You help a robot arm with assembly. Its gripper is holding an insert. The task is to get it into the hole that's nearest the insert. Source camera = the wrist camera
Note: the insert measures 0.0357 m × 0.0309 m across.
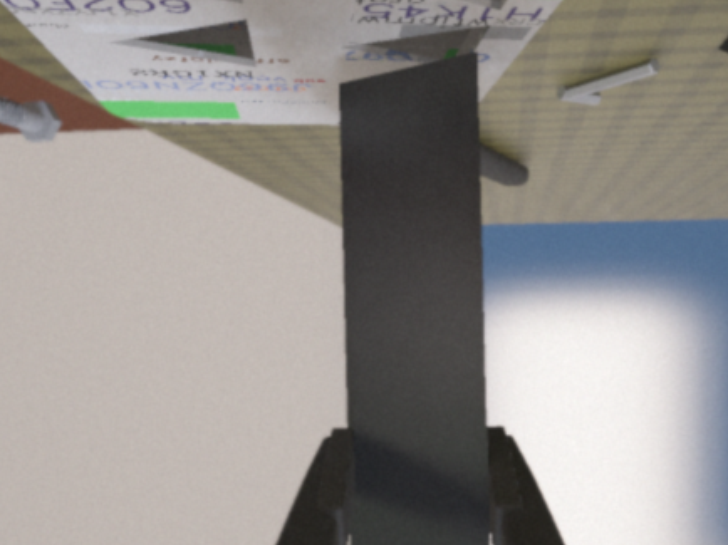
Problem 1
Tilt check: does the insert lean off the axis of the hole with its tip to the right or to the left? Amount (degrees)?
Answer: 1° left
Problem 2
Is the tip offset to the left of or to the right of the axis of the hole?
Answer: Left
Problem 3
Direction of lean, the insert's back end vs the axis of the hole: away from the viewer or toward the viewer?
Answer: Toward
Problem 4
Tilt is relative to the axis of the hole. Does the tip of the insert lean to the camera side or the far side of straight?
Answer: It leans to the far side, by 4°.
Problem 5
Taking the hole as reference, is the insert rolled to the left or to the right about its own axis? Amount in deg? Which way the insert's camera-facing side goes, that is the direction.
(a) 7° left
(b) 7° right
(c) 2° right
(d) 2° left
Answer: a
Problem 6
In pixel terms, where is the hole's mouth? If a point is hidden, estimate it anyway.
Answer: [430, 48]
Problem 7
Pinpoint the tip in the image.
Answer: [427, 80]
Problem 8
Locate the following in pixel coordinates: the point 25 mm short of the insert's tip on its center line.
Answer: [430, 188]
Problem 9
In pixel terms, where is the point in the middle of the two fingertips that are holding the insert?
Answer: [418, 452]
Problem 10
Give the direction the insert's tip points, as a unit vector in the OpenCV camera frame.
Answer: [-0.02, -1.00, 0.01]
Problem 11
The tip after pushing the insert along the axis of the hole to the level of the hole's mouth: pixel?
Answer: [427, 50]
